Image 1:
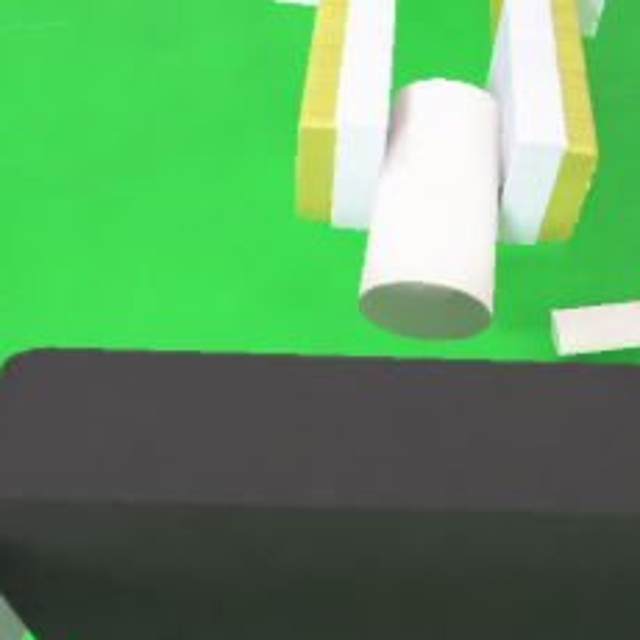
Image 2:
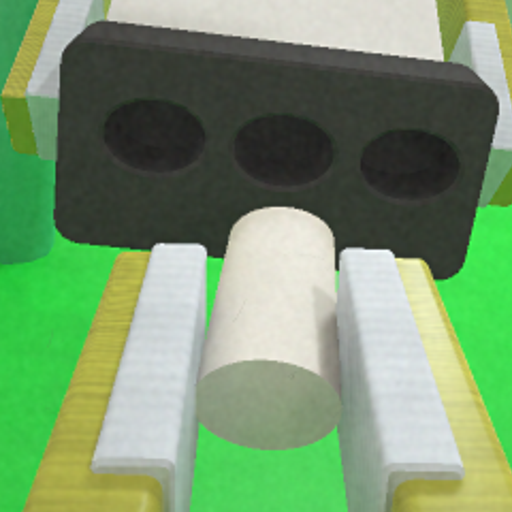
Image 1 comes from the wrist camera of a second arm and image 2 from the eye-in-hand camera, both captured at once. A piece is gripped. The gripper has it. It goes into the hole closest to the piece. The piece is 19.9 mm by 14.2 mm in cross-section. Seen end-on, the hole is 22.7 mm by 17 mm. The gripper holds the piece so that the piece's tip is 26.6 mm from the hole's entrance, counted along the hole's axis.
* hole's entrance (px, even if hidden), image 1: (421, 450)
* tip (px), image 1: (424, 312)
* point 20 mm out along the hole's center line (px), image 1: (424, 319)
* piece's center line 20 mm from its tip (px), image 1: (435, 213)
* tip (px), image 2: (281, 241)
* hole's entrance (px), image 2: (283, 153)
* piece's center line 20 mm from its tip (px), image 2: (276, 299)
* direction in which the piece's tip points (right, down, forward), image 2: [0.05, -0.28, 0.96]
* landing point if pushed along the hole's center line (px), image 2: (278, 182)
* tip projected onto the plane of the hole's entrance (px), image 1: (421, 478)

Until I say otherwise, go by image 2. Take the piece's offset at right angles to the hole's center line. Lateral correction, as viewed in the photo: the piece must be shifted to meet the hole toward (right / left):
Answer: Right

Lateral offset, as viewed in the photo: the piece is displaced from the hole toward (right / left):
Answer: Left

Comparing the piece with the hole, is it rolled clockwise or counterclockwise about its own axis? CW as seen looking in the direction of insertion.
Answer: counterclockwise

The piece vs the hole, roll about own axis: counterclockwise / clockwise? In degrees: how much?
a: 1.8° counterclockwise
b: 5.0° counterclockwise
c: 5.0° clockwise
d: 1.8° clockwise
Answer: b

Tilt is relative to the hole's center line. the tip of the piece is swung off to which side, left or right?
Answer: right

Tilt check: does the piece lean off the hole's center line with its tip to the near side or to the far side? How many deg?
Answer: 1.0° to the far side

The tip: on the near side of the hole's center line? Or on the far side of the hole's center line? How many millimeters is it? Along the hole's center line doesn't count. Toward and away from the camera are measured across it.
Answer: 7.0 mm to the far side
